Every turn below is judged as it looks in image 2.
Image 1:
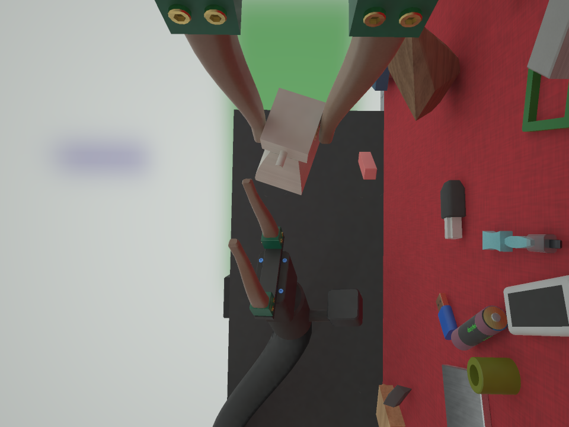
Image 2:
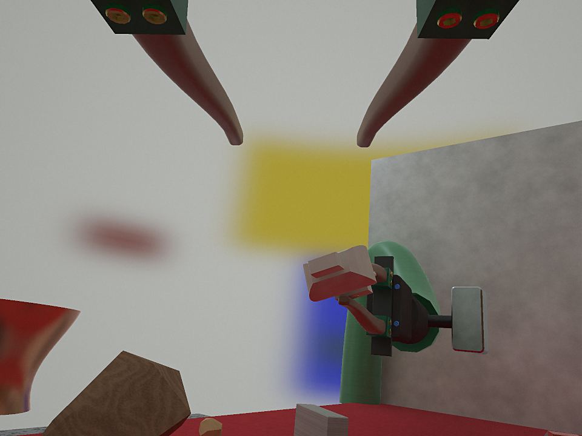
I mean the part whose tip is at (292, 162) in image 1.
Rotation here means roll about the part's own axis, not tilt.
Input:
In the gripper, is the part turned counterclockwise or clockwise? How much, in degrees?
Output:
counterclockwise, 18°

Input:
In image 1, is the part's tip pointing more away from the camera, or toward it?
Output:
away
